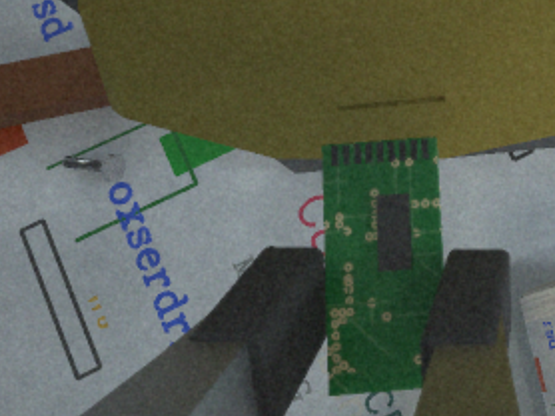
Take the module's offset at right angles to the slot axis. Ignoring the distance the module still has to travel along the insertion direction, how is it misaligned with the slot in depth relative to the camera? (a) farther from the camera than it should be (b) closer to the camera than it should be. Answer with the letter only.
b

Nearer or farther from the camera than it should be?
nearer

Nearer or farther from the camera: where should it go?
farther

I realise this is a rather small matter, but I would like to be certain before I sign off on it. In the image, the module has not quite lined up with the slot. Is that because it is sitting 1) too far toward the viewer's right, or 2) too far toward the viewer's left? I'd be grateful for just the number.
2

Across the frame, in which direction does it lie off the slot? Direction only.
left

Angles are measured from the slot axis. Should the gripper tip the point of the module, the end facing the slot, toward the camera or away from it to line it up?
Away from it

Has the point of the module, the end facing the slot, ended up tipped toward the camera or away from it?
Toward the camera

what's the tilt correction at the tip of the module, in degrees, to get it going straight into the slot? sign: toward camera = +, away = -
-3.9°
